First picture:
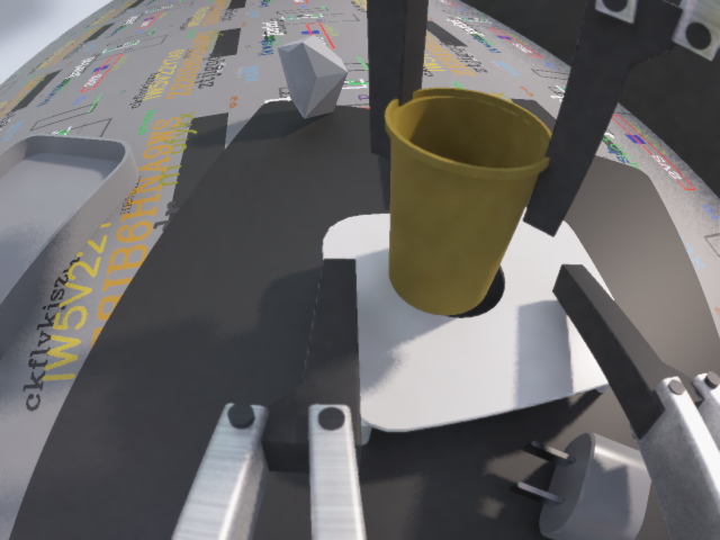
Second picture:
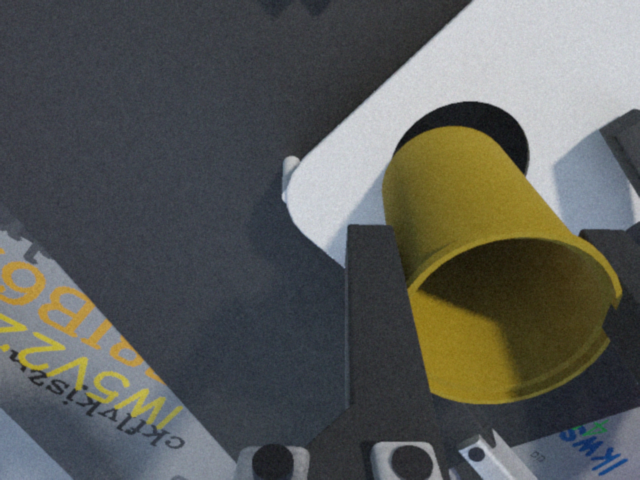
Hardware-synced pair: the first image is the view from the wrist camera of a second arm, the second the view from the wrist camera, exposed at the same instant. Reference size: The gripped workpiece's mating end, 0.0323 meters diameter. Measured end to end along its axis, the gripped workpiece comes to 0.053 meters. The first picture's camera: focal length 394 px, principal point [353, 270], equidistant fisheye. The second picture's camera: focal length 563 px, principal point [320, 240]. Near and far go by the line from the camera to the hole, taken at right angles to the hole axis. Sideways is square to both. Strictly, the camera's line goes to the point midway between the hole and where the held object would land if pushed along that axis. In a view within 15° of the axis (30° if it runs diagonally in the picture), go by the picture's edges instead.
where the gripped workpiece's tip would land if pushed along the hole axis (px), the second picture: [444, 184]
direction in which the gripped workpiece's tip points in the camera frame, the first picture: [0.01, 0.65, 0.76]
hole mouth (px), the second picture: [459, 169]
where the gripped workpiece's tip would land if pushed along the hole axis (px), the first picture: [438, 275]
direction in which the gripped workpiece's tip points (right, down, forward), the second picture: [-0.01, -0.55, 0.84]
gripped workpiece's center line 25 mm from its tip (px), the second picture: [468, 240]
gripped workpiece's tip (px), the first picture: [439, 272]
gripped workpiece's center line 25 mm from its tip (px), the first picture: [453, 212]
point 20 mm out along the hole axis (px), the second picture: [482, 208]
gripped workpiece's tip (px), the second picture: [445, 186]
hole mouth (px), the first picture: [453, 271]

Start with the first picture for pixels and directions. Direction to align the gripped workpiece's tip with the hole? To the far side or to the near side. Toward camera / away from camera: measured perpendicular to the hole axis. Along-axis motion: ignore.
far side
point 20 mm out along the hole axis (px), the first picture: [468, 226]

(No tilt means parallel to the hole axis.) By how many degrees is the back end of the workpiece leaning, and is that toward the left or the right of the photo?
2°, toward the left.

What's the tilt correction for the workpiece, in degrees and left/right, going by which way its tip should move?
2° left

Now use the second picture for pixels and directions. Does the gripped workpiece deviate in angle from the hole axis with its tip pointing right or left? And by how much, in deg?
2 degrees right

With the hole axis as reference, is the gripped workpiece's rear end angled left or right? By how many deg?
2 degrees left
